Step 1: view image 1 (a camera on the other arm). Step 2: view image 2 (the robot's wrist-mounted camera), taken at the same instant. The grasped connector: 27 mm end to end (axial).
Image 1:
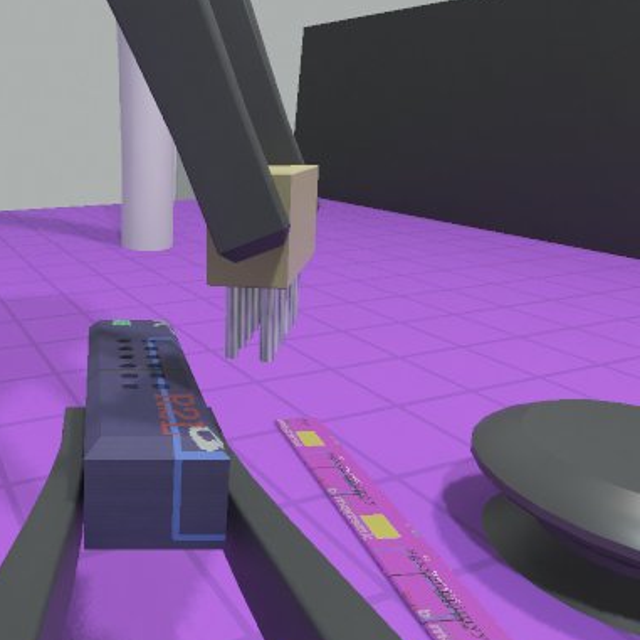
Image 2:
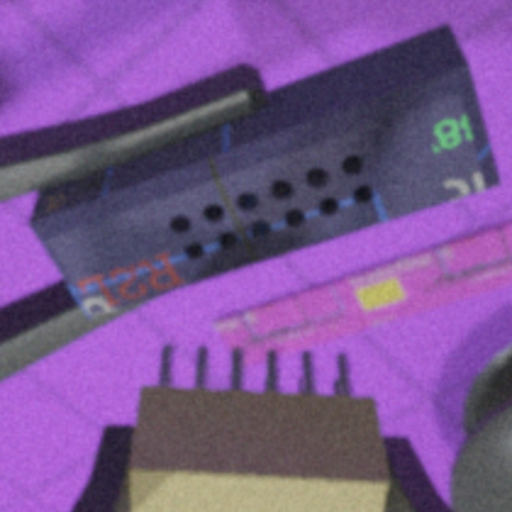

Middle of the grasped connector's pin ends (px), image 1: [264, 335]
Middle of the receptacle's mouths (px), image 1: [140, 360]
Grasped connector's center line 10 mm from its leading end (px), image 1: [266, 275]
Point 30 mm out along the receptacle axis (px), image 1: [143, 195]
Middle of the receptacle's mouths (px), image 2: [271, 210]
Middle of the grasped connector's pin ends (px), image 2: [253, 366]
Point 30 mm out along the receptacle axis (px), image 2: [280, 355]
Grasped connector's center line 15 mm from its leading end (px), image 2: [255, 439]
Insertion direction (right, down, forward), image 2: [0.04, -0.60, 0.80]
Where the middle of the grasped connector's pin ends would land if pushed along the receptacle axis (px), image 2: [252, 330]
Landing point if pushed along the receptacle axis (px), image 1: [261, 380]
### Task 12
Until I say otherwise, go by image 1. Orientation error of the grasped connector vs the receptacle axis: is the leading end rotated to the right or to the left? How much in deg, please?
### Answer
2° right
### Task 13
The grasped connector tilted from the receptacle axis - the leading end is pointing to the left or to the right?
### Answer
Right
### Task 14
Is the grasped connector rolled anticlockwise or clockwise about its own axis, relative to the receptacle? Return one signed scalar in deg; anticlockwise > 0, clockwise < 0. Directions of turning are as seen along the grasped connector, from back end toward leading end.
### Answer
-25
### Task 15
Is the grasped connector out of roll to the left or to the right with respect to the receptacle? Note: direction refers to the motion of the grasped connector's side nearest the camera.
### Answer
Left
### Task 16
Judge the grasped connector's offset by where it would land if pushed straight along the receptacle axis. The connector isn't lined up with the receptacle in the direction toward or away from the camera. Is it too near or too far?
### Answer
Too near
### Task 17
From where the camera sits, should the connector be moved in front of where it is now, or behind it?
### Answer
behind
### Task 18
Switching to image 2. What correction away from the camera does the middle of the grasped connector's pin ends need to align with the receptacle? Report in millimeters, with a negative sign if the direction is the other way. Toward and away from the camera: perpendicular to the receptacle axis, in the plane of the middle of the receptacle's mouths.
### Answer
-22.1
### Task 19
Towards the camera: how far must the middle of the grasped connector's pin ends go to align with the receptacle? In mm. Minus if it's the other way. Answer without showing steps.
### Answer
+22.1
